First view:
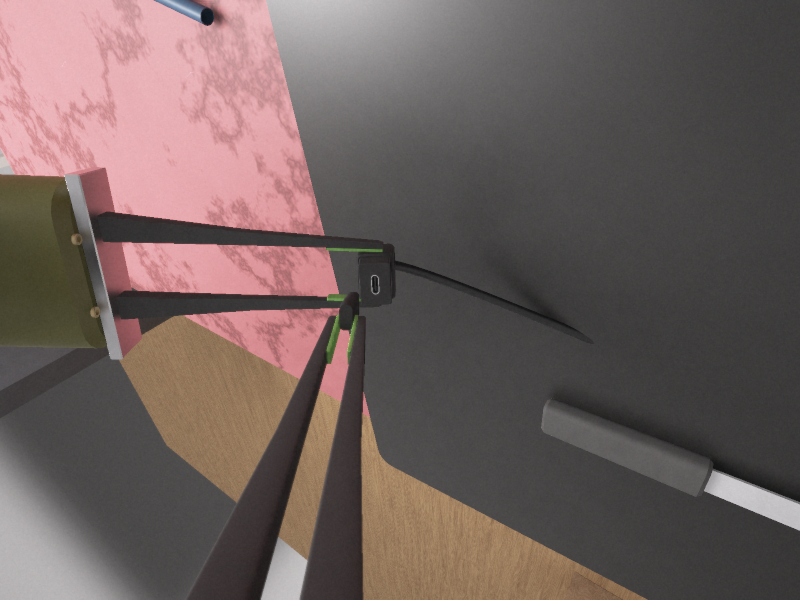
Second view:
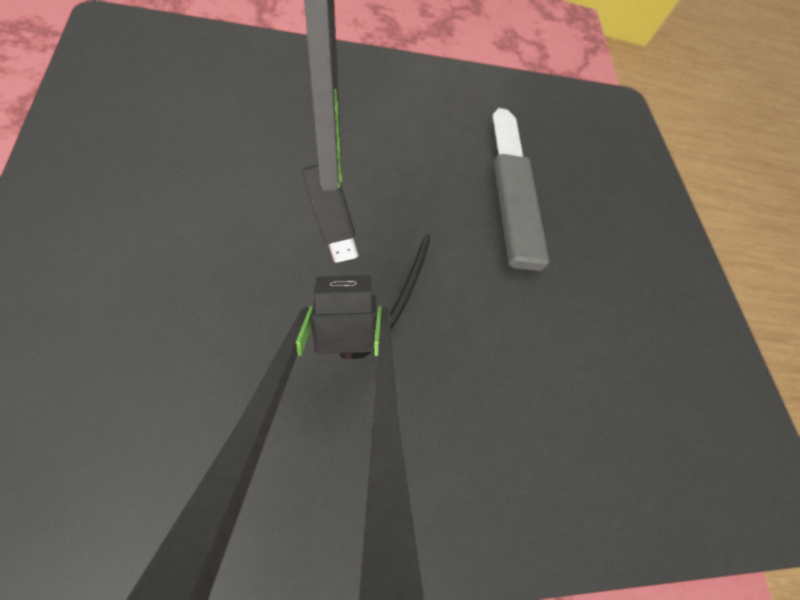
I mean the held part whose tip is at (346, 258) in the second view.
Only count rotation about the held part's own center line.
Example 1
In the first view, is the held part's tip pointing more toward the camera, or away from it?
away
